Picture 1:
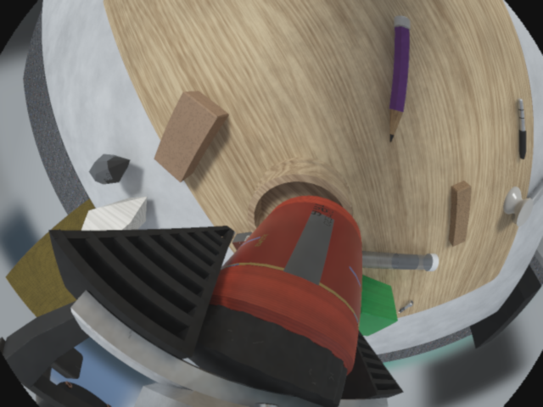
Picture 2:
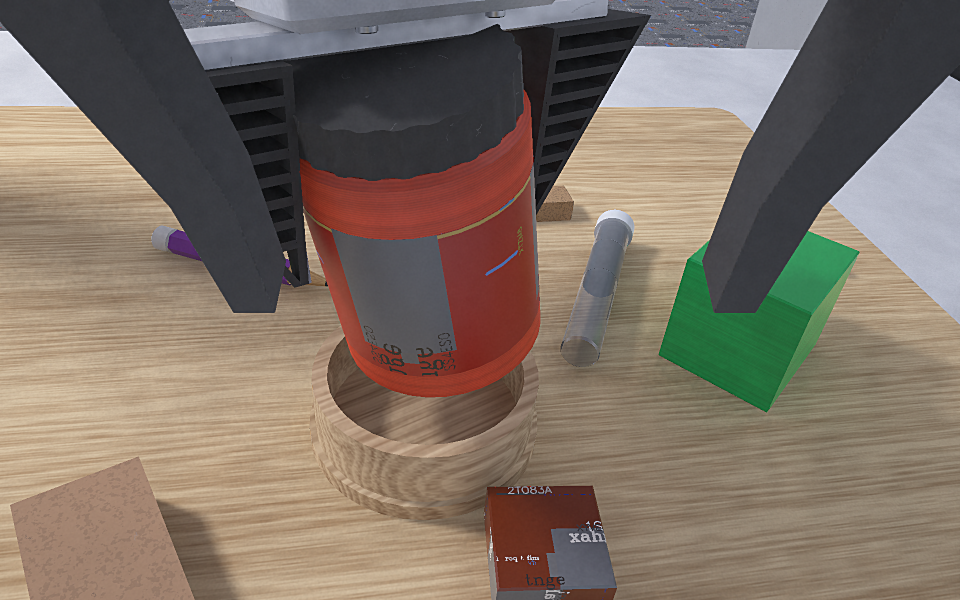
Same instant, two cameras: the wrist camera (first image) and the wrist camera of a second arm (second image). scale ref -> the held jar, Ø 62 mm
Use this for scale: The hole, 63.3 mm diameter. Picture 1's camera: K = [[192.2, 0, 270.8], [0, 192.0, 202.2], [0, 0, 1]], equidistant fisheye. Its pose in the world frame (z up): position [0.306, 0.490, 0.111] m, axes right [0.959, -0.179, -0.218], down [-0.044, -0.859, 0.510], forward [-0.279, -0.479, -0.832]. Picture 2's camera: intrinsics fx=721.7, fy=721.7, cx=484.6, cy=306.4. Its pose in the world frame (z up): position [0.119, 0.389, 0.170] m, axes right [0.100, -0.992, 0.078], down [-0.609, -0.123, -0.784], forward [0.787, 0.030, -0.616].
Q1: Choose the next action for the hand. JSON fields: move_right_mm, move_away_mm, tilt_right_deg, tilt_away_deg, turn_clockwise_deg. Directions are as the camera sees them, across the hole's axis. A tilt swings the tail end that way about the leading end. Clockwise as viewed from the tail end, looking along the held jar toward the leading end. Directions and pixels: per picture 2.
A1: {"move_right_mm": -4.9, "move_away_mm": -8.2, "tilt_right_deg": 10, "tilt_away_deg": 7, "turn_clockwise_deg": 0}
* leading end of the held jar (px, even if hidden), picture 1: (311,241)
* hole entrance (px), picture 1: (299,224)
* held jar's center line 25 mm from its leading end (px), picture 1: (301,267)
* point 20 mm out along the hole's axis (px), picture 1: (295,245)
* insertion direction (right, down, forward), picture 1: [0.22, -0.51, 0.83]
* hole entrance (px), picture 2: (427,369)
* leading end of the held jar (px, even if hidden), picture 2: (444,324)
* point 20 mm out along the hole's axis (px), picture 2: (428,321)
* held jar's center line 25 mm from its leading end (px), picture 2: (433,266)
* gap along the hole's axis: 12 mm
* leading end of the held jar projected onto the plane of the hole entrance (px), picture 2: (442,353)
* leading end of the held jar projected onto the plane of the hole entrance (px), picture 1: (312,228)
